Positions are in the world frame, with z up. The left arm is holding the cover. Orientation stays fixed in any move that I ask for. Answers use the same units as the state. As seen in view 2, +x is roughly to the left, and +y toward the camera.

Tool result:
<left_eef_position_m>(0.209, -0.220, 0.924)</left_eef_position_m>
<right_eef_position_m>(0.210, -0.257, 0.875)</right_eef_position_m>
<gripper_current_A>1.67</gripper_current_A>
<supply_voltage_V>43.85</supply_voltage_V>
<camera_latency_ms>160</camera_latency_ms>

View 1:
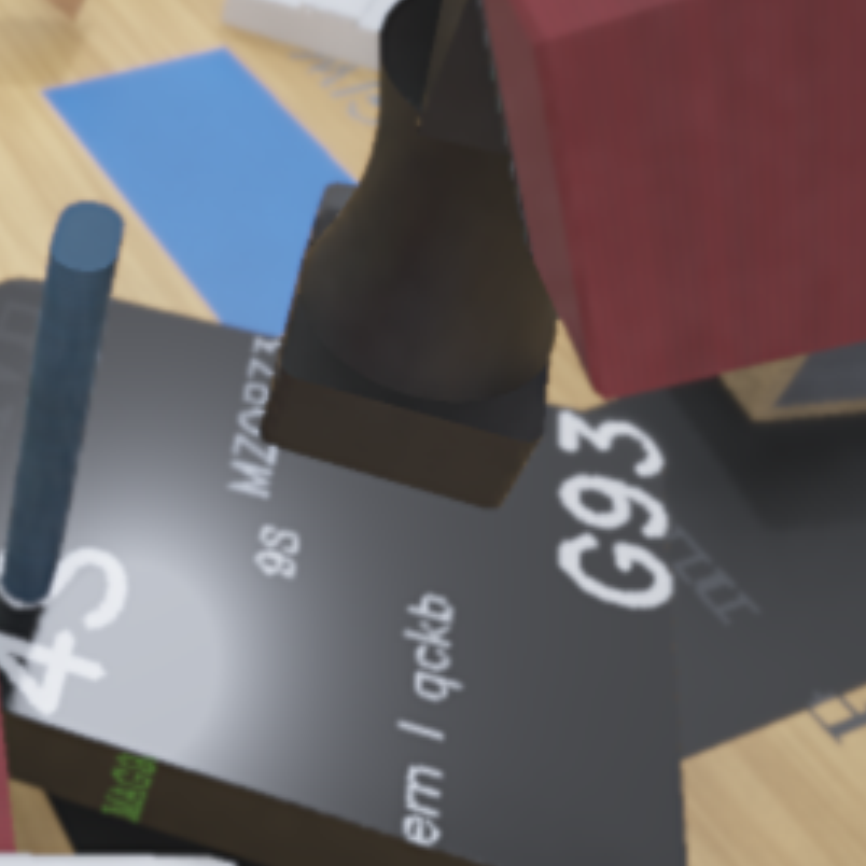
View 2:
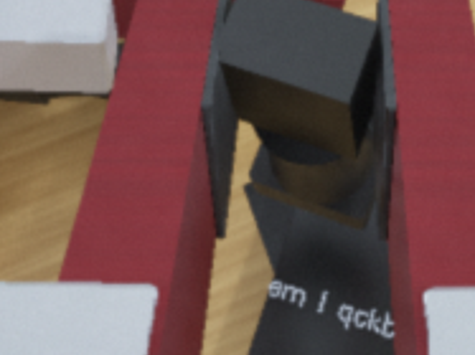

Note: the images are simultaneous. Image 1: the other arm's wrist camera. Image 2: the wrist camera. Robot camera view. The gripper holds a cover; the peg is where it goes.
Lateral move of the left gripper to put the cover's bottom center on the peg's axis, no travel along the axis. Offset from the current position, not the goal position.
(-0.013, -0.023, 0.000)

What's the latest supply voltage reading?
43.85 V
